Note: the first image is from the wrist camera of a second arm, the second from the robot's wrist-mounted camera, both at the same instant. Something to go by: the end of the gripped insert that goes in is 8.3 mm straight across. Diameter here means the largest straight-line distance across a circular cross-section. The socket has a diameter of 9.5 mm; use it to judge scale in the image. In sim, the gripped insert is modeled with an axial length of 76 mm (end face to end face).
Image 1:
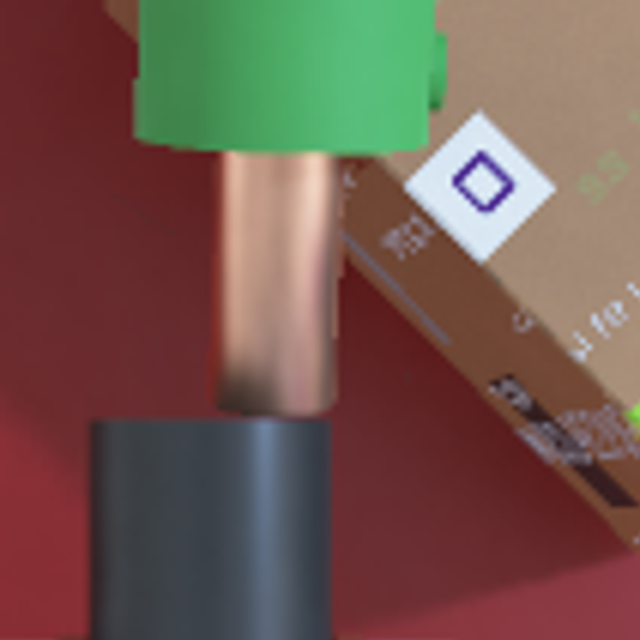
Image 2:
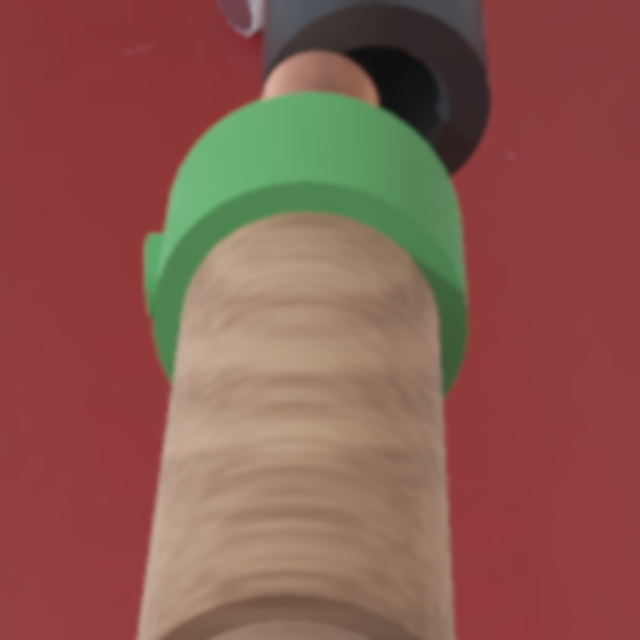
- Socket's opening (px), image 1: (209, 420)
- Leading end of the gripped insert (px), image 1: (270, 404)
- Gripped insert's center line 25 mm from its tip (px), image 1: (286, 16)
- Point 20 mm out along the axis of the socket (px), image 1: (210, 117)
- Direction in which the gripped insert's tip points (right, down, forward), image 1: [-0.02, 0.96, 0.29]
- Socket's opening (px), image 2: (375, 110)
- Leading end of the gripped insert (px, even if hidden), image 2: (319, 109)
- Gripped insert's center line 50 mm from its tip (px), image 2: (300, 589)
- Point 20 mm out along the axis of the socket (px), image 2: (382, 319)
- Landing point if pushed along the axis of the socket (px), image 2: (319, 99)
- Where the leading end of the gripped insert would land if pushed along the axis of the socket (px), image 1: (270, 420)

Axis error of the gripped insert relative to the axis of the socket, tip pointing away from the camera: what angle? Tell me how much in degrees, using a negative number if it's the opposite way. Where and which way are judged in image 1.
13

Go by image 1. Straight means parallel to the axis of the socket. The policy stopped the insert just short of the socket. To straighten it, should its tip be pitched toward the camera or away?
Its tip should be pitched toward the camera.

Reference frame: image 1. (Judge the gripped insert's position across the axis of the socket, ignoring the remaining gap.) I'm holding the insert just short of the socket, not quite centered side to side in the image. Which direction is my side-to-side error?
Rightward.

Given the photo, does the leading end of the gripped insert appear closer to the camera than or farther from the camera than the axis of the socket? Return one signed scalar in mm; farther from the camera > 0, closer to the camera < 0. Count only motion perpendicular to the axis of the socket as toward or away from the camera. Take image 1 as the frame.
-0.7

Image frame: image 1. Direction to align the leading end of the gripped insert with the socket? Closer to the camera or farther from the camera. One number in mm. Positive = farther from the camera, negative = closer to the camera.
0.7
